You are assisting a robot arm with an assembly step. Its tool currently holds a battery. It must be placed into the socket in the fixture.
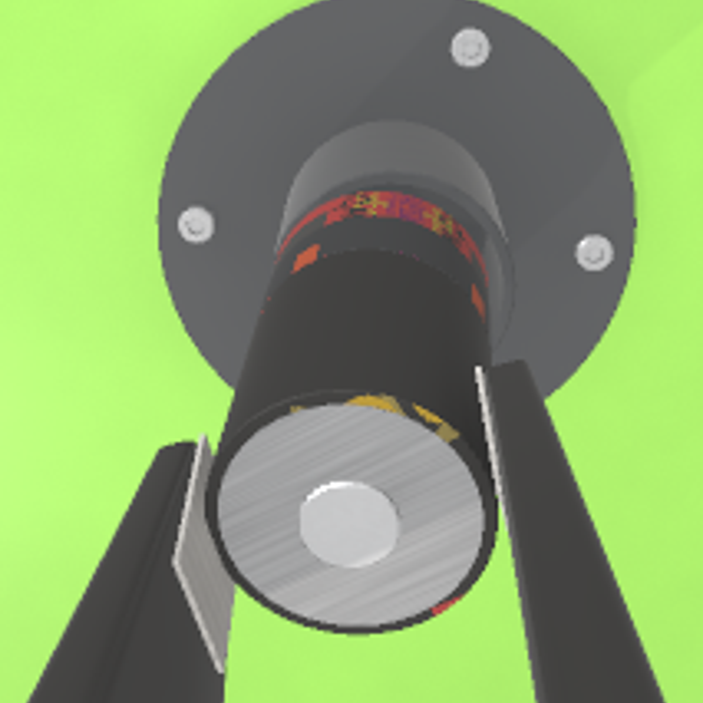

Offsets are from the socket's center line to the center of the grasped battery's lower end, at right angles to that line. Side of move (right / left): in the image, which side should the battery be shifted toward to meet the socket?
Right
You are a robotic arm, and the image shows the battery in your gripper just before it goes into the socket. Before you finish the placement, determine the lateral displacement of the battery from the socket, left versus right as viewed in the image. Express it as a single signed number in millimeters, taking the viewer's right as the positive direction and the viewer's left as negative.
-2 mm
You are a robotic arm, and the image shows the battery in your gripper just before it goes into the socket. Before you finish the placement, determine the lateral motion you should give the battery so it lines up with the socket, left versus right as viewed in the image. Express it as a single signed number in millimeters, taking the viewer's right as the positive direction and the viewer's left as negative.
+2 mm
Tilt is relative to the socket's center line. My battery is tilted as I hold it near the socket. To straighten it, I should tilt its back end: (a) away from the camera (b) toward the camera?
b
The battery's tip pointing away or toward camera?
toward
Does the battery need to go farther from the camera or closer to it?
Farther from the camera, by 4 mm.
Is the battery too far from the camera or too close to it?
Too close to the camera, by 4 mm.
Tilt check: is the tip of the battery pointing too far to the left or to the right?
right
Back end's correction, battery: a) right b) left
a
